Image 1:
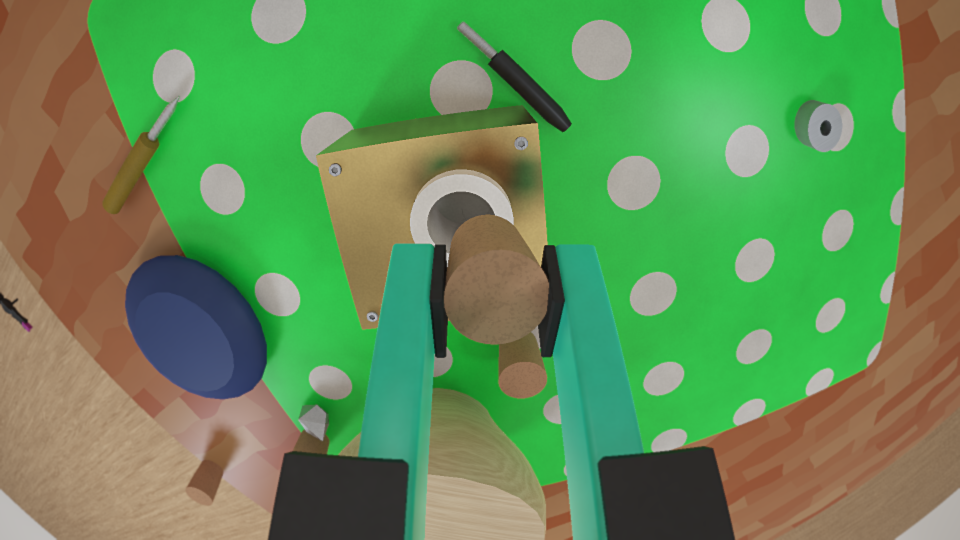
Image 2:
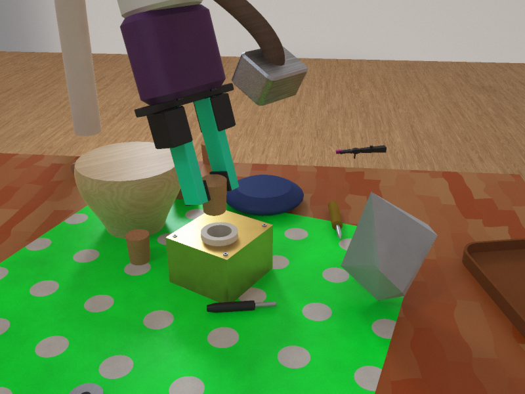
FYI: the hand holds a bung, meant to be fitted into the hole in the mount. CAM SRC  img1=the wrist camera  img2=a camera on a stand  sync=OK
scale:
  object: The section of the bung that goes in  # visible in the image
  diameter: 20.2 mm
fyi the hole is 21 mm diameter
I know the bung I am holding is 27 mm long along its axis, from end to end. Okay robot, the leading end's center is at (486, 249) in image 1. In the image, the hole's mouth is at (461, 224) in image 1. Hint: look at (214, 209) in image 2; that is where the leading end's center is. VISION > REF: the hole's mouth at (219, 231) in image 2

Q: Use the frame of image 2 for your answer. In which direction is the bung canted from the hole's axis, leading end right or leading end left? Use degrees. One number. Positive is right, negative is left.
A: 0

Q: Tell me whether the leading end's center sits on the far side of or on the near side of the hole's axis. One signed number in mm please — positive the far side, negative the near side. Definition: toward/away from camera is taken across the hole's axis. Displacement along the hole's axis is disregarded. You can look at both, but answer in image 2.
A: -7

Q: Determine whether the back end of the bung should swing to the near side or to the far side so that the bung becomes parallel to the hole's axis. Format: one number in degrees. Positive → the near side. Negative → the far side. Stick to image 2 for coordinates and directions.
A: -4

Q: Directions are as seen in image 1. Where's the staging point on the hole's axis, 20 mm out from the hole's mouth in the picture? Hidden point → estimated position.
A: (459, 252)

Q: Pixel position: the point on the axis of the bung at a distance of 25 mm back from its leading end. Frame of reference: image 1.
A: (496, 294)

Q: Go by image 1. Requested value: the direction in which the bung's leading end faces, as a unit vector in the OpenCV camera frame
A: [-0.07, -0.41, 0.91]

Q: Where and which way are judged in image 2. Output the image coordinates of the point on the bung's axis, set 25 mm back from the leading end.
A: (213, 183)

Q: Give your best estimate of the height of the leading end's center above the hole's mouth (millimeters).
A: 24 mm

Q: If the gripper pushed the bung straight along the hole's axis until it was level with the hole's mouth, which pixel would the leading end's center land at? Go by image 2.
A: (215, 235)

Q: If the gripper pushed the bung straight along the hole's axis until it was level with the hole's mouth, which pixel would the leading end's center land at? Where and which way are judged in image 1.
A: (484, 216)
